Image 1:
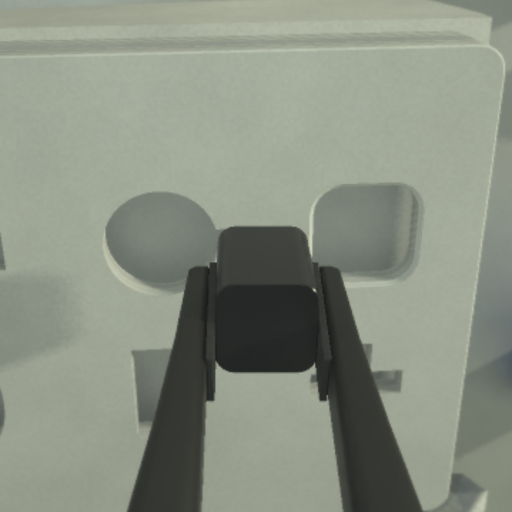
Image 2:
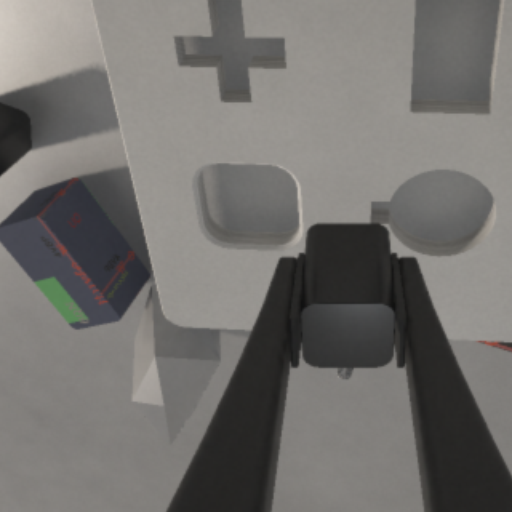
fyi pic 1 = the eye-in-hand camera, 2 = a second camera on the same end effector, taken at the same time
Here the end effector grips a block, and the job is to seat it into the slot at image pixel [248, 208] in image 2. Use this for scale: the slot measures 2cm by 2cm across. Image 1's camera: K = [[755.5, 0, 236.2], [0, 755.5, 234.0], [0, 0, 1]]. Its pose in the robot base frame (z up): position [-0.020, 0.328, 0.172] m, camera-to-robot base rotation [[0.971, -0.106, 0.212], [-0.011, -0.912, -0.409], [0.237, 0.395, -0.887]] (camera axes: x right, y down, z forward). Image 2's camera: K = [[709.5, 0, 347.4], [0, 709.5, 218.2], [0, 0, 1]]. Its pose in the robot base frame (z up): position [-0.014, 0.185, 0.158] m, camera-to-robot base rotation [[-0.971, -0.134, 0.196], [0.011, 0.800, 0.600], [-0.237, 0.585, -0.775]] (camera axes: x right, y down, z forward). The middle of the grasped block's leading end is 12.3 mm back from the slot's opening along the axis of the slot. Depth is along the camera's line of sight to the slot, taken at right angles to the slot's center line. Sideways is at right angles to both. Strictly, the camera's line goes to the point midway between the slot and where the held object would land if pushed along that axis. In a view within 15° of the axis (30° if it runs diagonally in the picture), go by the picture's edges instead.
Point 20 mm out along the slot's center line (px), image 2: [228, 274]
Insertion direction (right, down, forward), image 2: [0.07, -0.60, 0.80]
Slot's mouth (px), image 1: [365, 237]
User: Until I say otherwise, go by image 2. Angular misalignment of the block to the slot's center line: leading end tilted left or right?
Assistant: Left
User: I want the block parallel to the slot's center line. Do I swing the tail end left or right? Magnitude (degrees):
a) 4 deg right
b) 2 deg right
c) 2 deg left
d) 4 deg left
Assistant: d
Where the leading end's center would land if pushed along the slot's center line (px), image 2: [352, 215]
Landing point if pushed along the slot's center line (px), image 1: [255, 237]
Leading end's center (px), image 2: [347, 254]
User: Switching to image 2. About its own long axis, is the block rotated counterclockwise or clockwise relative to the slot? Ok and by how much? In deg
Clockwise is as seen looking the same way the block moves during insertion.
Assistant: 1 deg clockwise
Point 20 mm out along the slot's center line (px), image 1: [393, 286]
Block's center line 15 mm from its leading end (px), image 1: [265, 310]
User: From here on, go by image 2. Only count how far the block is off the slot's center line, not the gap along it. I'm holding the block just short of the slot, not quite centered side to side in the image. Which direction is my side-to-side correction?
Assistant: Leftward.
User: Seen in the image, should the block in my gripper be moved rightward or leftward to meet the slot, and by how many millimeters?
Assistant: Leftward, 21 mm
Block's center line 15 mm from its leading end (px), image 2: [347, 311]
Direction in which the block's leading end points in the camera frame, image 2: [0.00, -0.60, 0.80]
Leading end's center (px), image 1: [262, 266]
